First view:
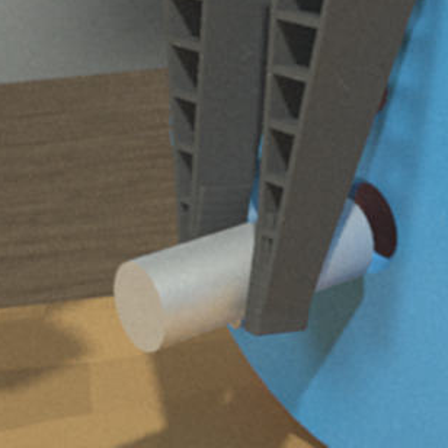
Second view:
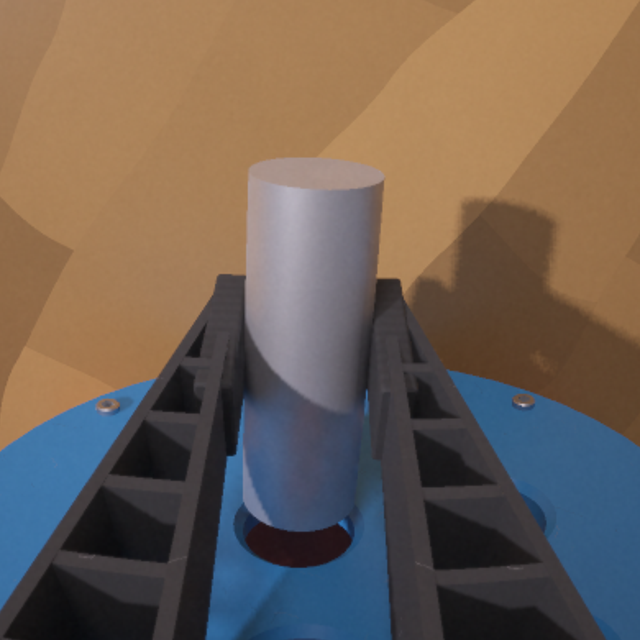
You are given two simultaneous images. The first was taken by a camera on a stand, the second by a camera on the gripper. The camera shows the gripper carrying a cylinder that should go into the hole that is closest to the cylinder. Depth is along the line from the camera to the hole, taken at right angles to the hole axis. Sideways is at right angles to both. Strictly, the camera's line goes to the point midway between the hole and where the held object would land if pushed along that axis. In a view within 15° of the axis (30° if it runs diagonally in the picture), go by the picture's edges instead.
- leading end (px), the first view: [345, 235]
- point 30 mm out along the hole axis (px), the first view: [285, 253]
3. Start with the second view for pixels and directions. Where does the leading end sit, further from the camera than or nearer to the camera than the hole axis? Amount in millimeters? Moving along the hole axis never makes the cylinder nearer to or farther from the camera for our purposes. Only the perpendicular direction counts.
1.3 mm further
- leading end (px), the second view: [298, 495]
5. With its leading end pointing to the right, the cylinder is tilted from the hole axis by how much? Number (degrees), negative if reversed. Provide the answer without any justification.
-2
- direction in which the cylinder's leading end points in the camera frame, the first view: [0.78, -0.13, 0.61]
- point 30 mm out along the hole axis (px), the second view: [300, 411]
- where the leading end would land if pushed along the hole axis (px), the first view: [364, 229]
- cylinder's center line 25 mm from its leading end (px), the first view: [277, 259]
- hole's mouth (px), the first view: [363, 224]
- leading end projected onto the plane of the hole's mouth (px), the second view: [298, 519]
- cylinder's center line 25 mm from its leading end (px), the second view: [304, 398]
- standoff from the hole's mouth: 7.2 mm
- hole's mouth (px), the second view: [298, 523]
